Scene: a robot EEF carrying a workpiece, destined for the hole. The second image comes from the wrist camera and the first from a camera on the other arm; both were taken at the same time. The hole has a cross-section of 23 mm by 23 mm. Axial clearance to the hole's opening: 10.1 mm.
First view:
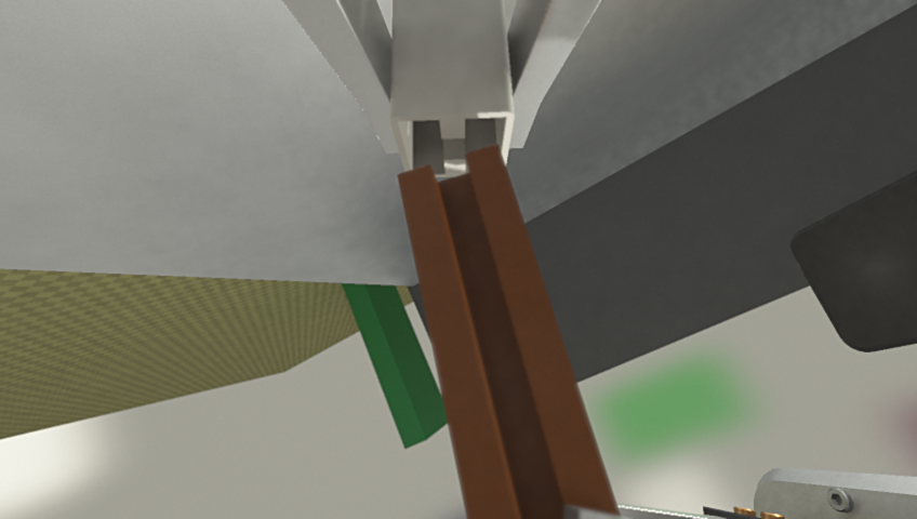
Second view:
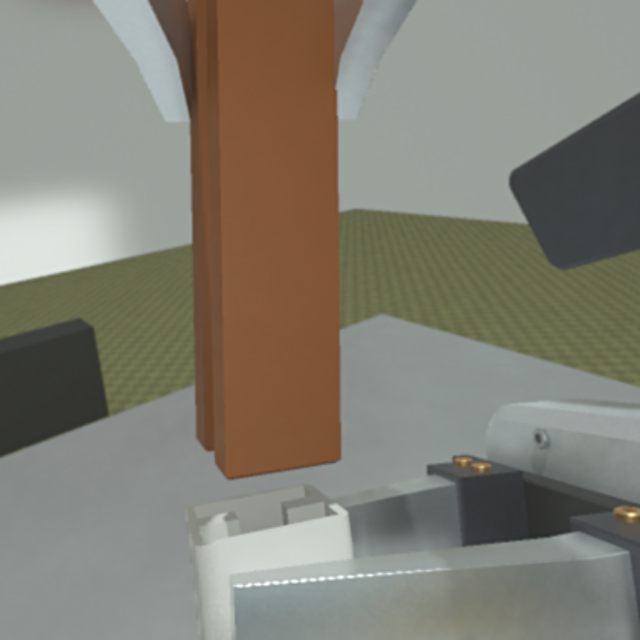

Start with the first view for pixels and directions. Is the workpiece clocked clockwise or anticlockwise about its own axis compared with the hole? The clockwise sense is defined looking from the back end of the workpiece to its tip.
Anticlockwise
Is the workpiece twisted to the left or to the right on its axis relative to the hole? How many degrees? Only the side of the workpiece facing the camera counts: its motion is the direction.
8.1 deg left
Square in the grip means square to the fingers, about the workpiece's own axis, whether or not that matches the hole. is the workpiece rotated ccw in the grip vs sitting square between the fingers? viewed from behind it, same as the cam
yes
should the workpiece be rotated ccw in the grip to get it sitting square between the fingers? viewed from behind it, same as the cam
no
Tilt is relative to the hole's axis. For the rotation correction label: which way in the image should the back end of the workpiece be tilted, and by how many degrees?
Left, 11.1°
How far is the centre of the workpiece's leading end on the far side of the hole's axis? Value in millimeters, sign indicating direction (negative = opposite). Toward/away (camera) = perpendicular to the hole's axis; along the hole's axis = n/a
-2.1
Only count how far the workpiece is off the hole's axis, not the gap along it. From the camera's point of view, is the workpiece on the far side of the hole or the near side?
The near side
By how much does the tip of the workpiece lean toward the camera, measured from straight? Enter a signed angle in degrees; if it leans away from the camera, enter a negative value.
-4.7°
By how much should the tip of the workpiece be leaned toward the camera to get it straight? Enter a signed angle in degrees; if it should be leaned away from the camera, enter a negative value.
4.7°
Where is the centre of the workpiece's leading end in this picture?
(455, 183)
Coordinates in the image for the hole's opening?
(454, 149)
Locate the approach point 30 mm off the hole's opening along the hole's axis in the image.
(458, 270)
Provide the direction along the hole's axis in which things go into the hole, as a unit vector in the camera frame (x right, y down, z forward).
[-0.04, -0.95, 0.30]
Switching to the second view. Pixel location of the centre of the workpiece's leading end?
(264, 452)
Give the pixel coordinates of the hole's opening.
(260, 510)
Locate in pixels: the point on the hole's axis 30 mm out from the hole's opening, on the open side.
(239, 348)
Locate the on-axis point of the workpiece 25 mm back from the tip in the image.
(262, 319)
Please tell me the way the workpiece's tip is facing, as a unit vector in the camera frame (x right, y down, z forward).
[0.01, 1.00, 0.04]
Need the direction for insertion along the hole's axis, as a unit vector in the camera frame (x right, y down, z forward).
[0.13, 0.98, -0.14]
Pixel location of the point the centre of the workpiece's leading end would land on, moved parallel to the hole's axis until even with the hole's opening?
(271, 508)
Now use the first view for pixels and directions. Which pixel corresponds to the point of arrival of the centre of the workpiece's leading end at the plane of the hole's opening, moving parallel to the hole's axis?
(454, 144)
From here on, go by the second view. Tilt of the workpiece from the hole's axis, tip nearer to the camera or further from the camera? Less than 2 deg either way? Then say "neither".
Further
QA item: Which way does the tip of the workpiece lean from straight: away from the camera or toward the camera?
The tip leans 10.3° away from the camera.
